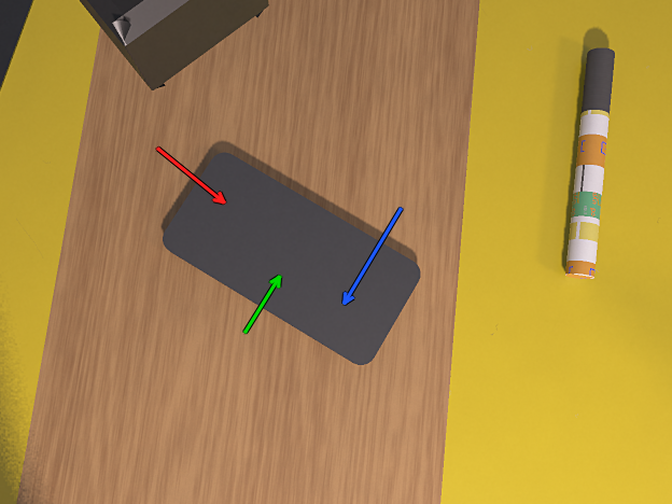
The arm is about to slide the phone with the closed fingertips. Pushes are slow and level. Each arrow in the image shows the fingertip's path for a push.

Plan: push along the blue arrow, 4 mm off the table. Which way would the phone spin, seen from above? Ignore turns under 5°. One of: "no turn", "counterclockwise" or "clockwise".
clockwise
